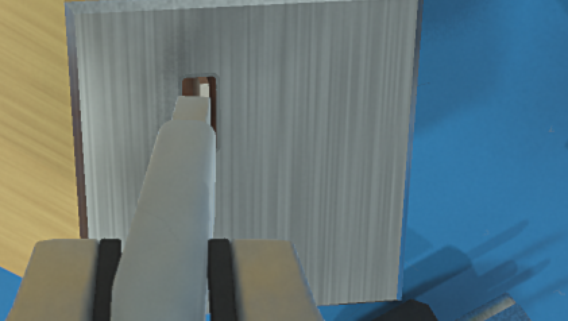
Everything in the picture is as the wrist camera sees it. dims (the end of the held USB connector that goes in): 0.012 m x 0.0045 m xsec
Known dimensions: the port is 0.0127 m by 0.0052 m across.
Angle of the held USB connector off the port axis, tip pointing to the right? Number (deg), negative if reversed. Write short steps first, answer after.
Tip at [193, 137]
30 mm back along its center line: [173, 248]
If it were straight, that would be at [225, 275]
The difference has a component of 43.8 px to the left
At about 9.88 px/mm, that's 43.8 / 9.88 = 4.4 mm
Its tail end leans asin(4.4 / 30) = 8° that way, so its tip points to the right
So: 8
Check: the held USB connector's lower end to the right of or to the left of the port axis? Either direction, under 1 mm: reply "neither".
Left
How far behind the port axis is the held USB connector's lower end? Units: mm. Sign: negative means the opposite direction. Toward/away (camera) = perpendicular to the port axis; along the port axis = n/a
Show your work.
Tip at [193, 137], port at [199, 114]
Gap along the axis ≈ 15.7 mm
Pushed straight in, it lands at [182, 90]
Its miss has a component of 27.8 px toward the viewer
Scale that way ≈ 5.87 px/mm
Offset = 27.8 / 5.87 = 4.7 mm
So: -4.7
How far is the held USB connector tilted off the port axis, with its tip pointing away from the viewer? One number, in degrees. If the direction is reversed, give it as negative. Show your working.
Tip at [193, 137]
30 mm back along its center line: [173, 248]
If it were straight, that would be at [225, 275]
The difference has a component of 35.8 px toward the viewer
At about 8.37 px/mm, that's 35.8 / 8.37 = 4.3 mm
Its tail end leans asin(4.3 / 30) = 8° that way, so its tip points away from the viewer
So: 8
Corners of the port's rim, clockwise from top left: [182, 77], [216, 75], [216, 150], [183, 152]
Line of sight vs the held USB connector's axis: 22°
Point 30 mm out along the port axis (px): [228, 223]
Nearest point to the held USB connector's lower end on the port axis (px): [212, 164]
